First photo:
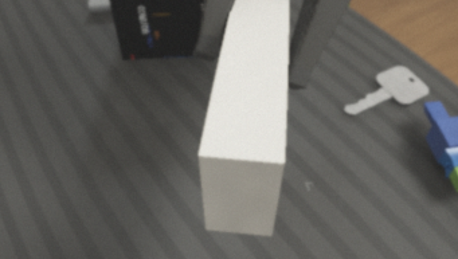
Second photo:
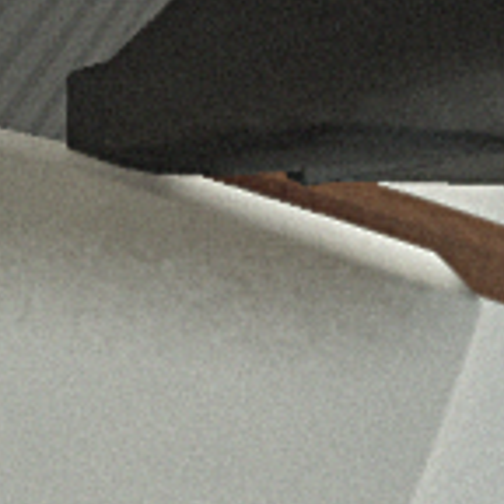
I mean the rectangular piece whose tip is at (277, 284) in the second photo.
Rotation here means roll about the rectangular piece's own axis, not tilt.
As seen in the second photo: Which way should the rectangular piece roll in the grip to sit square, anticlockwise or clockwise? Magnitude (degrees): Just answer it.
18 deg anticlockwise
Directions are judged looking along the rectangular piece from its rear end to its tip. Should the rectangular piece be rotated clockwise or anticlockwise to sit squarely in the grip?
Anticlockwise
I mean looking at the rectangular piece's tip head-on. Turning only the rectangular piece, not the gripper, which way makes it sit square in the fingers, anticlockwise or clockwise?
Clockwise
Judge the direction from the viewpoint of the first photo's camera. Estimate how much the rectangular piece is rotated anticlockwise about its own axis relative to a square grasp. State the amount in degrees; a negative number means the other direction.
18
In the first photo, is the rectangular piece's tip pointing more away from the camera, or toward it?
Toward
